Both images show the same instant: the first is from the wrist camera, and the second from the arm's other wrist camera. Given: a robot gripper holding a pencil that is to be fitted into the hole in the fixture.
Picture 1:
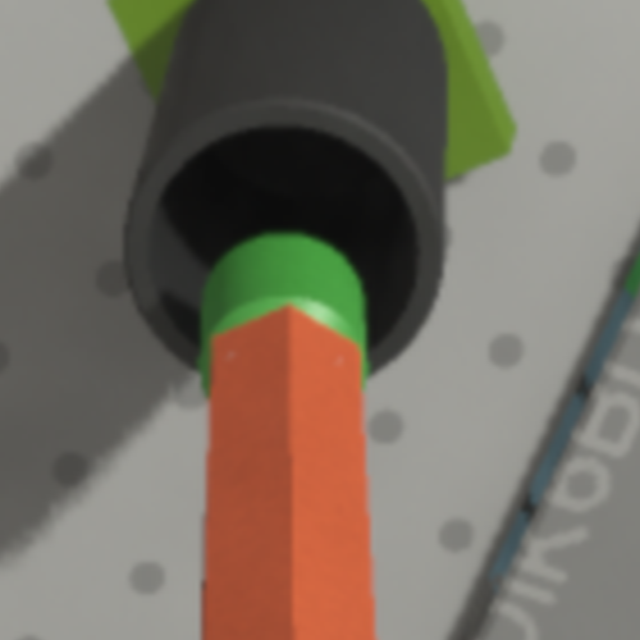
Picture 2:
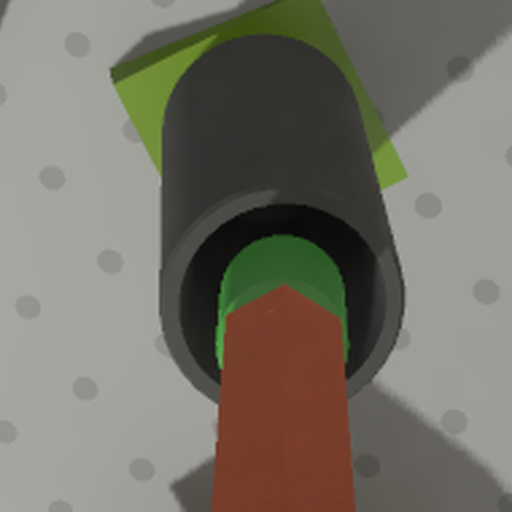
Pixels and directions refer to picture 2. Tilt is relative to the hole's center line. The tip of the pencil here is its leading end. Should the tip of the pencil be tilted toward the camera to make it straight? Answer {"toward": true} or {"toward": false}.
{"toward": true}

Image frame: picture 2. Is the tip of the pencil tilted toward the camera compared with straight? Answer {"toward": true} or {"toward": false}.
{"toward": false}

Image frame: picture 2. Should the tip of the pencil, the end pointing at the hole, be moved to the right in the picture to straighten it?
No

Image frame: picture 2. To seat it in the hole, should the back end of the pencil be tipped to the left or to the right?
right
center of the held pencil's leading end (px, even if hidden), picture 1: (282, 299)
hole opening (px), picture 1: (283, 253)
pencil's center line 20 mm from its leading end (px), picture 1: (284, 447)
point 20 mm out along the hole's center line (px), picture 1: (265, 372)
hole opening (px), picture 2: (283, 304)
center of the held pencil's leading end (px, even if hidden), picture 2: (282, 292)
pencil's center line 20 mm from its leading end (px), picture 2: (282, 403)
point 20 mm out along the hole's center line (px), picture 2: (298, 433)
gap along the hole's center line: 2 mm
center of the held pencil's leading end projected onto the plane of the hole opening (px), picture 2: (280, 279)
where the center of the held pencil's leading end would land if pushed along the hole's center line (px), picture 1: (284, 285)
